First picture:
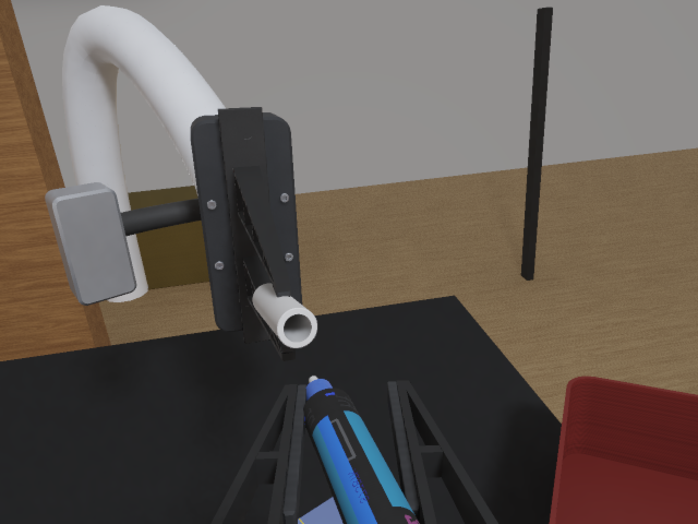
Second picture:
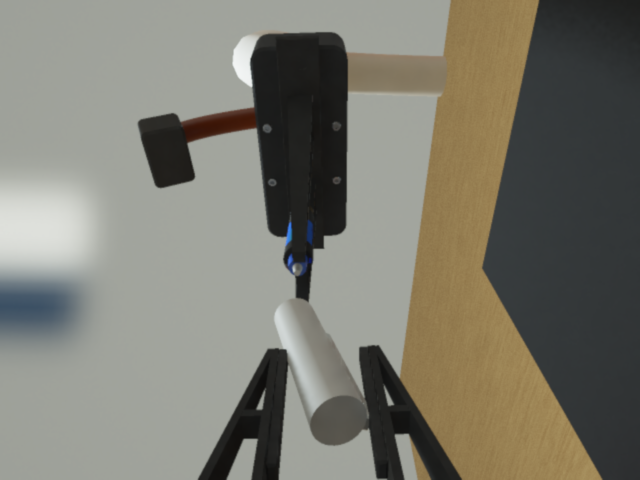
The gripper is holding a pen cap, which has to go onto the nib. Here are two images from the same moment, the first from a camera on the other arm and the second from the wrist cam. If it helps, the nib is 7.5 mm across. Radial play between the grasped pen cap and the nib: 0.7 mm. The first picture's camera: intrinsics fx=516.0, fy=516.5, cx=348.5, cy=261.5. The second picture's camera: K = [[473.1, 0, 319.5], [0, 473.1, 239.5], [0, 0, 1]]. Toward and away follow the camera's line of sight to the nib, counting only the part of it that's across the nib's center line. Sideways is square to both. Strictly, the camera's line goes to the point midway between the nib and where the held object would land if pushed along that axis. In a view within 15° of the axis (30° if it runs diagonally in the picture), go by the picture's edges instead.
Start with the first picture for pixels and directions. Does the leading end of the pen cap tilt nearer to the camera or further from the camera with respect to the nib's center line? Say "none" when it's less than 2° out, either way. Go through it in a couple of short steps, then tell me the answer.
Leading end at x=297, y=328
50 mm back along its center line: x=268, y=299
If it were straight, that would be at x=269, y=271
The difference has a component of 24.1 px further from the camera
At about 2.31 px/mm, that's 24.1 / 2.31 = 10.4 mm
Its rear end leans asin(10.4 / 50) = 12° that way, so its leading end points nearer to the camera
Final answer: nearer
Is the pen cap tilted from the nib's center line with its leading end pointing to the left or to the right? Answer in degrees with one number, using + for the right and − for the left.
6
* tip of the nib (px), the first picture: x=313, y=379
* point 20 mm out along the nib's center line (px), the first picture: x=295, y=342
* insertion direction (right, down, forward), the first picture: [0.31, 0.33, -0.89]
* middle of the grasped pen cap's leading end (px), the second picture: x=294, y=316
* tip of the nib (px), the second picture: x=297, y=273
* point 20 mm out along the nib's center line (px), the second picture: x=294, y=297
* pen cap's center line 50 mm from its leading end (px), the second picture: x=337, y=418
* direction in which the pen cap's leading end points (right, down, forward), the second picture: [-0.24, -0.29, 0.93]
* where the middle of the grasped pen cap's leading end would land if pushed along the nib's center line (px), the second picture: x=297, y=279
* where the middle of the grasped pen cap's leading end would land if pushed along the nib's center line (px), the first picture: x=322, y=377
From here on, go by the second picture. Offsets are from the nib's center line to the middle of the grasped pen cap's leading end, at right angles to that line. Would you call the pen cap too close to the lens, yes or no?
No
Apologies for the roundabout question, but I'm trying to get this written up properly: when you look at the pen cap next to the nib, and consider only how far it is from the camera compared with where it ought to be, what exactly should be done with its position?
Move it closer to the camera
